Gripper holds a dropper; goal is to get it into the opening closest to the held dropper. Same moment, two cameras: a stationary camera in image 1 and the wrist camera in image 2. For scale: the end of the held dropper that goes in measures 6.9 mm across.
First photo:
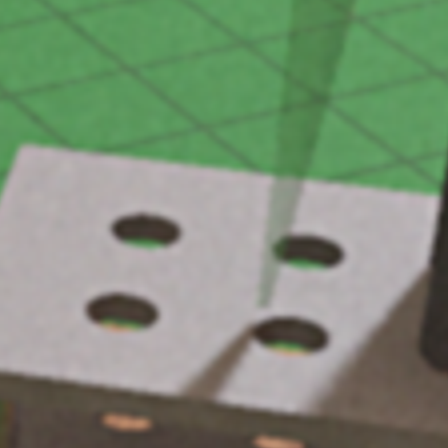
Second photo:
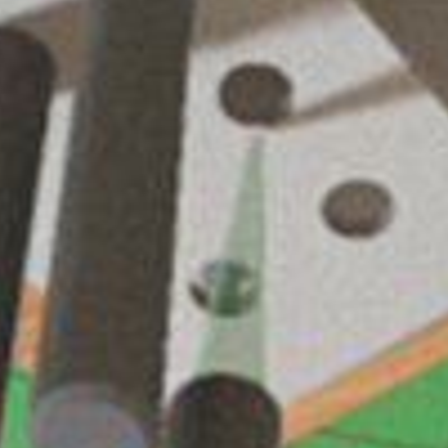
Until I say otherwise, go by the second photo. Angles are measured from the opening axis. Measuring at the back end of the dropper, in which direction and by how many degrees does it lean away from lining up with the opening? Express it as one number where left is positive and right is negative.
+3°
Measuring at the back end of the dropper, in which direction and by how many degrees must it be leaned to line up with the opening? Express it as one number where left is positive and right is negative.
-3°
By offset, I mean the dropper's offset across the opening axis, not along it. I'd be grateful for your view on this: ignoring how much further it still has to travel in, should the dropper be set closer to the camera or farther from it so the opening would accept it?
closer
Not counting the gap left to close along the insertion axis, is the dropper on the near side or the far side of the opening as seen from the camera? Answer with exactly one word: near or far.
far
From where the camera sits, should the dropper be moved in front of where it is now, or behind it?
in front
